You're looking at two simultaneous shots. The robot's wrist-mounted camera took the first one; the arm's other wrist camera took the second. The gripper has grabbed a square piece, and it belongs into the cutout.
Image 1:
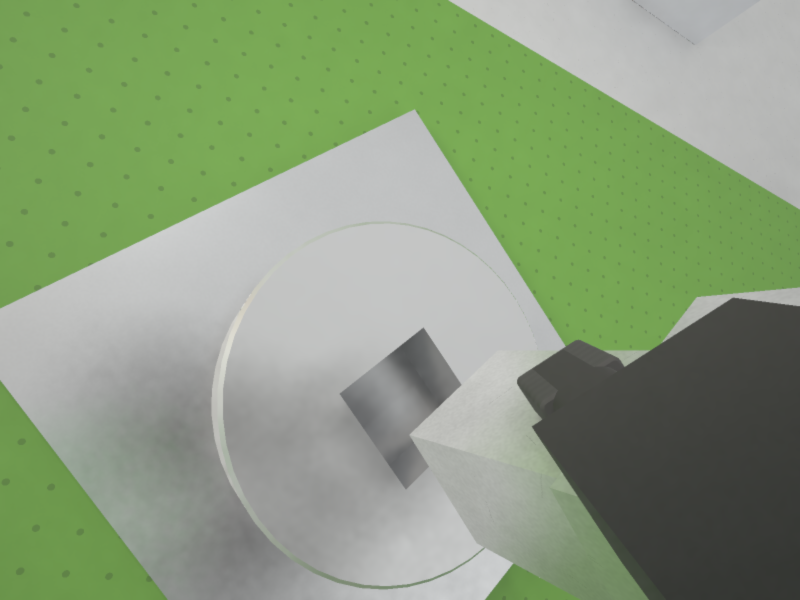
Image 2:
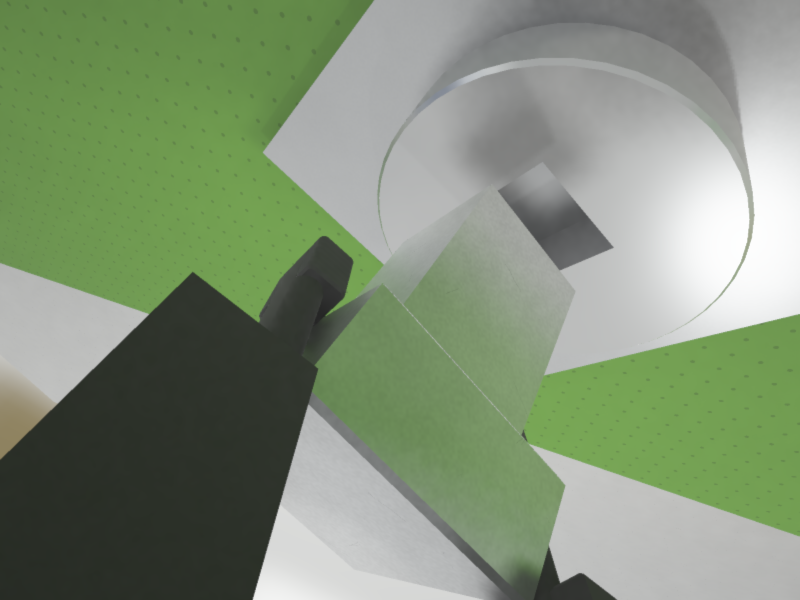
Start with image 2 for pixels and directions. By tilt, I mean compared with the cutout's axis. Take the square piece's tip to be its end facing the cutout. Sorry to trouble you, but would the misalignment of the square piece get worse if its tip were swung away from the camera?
Yes

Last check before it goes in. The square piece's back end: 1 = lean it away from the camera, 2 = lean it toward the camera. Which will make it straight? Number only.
1

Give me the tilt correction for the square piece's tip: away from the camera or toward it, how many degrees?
Toward the camera, 3°

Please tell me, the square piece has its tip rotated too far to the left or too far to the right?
Too far to the right.

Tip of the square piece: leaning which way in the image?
Right

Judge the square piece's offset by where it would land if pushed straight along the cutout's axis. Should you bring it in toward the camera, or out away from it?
Out away from it

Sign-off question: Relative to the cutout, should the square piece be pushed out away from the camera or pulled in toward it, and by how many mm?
Out away from the camera, 6.9 mm

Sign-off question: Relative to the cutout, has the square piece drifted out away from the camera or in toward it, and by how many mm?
In toward the camera, 6.9 mm

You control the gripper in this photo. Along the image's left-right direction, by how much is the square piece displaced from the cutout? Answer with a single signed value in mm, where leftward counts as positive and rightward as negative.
+9.1 mm
